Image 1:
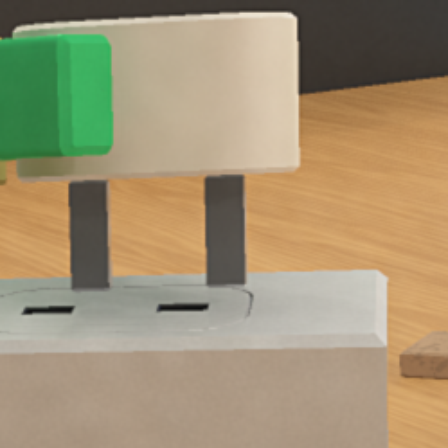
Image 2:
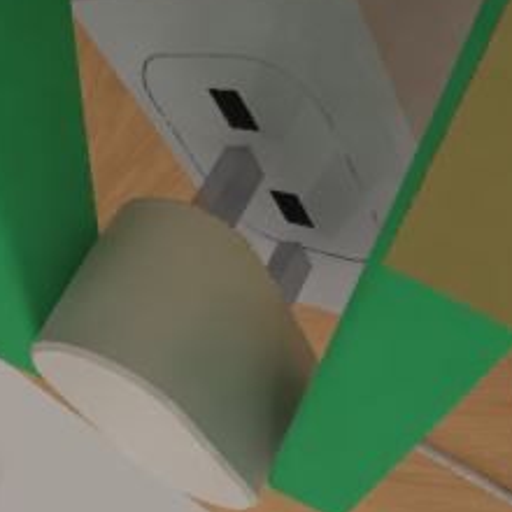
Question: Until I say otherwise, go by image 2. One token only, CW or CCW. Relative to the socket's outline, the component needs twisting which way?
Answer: CCW
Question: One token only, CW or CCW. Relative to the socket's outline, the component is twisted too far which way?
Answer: CW
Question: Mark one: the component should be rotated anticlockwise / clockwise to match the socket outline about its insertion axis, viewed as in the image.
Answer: anticlockwise
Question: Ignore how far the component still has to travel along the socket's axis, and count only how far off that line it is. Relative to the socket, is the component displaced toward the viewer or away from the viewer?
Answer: Away from the viewer
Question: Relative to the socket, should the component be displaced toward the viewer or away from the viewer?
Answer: Toward the viewer
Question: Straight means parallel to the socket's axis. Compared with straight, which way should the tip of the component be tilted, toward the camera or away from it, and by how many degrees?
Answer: Toward the camera, 7°
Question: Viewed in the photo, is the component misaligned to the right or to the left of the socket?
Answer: Right
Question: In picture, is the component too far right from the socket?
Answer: Yes
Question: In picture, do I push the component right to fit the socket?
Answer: No
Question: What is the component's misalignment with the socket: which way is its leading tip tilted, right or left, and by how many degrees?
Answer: Left, 6 degrees
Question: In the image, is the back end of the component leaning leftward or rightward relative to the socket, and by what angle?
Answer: Rightward, 6°
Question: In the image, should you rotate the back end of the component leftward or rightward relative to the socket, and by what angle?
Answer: Leftward, 6°
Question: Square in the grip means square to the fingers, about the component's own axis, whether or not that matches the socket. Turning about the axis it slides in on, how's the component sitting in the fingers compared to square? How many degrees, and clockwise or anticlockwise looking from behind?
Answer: 31 degrees anticlockwise
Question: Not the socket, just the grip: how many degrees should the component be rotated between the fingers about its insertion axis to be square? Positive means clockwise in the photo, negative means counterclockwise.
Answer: 31°
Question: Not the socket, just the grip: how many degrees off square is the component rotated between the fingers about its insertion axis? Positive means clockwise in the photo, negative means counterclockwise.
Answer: -31°
